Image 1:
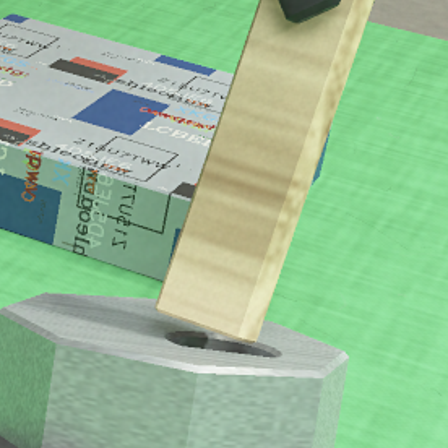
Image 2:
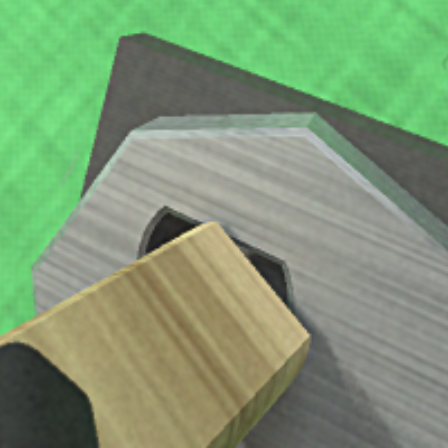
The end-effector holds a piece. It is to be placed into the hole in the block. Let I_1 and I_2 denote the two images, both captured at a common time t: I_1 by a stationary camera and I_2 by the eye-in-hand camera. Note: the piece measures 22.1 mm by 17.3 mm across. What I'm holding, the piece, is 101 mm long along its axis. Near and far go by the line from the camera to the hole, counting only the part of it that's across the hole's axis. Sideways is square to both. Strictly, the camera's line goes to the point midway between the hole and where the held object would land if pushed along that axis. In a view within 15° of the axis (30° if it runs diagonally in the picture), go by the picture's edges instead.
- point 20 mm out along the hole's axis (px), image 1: (237, 250)
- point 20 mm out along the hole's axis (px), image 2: (191, 319)
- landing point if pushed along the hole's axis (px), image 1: (202, 341)
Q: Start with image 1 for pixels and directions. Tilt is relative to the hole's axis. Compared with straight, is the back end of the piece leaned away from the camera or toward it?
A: Away from the camera
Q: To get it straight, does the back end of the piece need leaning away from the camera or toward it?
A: Toward the camera
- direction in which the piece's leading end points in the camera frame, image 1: [-0.31, 0.95, 0.07]
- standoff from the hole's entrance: 3 mm
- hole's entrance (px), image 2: (212, 283)
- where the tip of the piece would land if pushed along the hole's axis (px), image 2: (240, 298)
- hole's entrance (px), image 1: (222, 344)
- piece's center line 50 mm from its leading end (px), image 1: (282, 98)
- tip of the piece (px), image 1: (204, 326)
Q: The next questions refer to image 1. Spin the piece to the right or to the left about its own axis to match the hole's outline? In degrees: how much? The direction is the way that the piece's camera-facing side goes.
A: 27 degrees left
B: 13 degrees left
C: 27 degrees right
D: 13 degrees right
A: C
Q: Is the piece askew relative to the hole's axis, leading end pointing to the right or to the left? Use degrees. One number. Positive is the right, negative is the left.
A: -10
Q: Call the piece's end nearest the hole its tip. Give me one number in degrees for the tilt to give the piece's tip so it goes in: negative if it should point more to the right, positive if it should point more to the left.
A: -10°
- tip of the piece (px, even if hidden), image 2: (237, 303)
